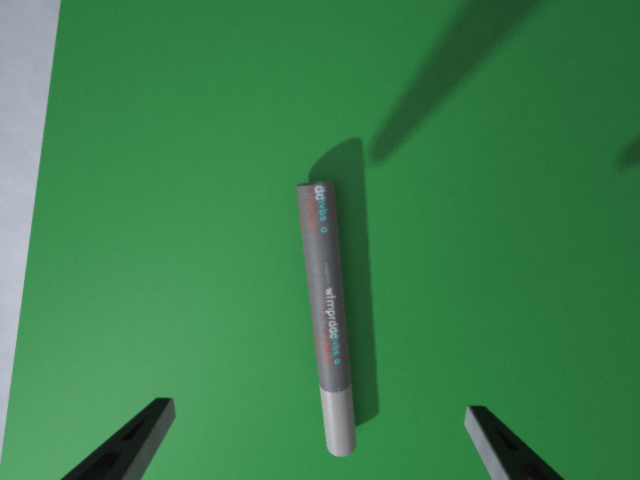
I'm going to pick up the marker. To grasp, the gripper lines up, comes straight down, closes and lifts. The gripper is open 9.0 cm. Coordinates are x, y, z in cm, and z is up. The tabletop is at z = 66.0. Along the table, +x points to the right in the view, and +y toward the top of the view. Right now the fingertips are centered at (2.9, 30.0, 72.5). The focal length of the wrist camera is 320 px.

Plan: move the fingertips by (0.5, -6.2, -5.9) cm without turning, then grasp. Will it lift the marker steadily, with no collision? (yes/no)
yes

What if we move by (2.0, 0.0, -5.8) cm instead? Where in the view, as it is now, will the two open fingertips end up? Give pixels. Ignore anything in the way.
(269, 315) and (455, 319)

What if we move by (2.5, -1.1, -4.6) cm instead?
(278, 348) and (475, 353)
